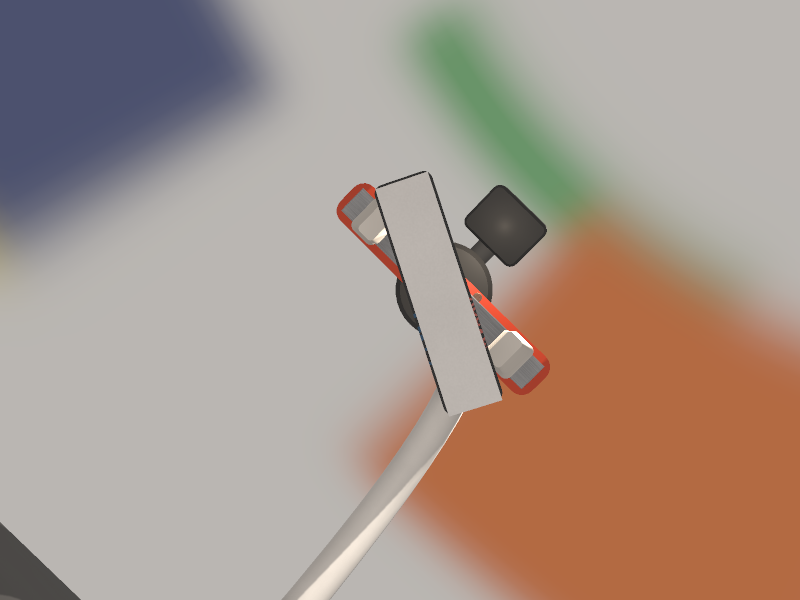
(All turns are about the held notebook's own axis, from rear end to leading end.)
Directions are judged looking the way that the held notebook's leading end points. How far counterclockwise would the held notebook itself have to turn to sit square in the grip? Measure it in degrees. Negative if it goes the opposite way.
-27
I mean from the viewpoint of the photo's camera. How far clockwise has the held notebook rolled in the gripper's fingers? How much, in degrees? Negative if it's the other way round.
27
